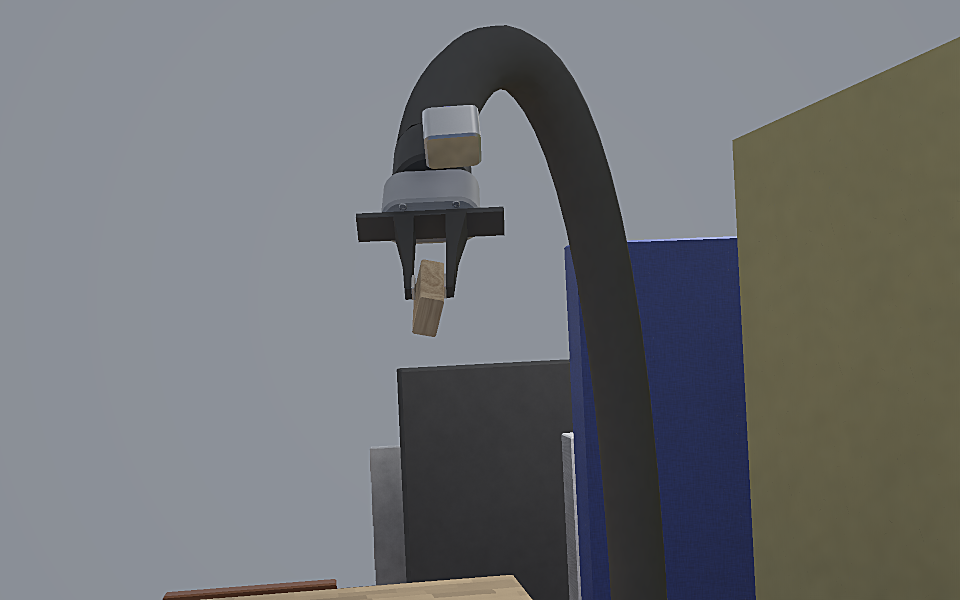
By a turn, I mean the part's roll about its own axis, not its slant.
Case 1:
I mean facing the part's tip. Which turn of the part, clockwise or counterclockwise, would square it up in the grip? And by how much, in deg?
Counterclockwise, 15.0 degrees
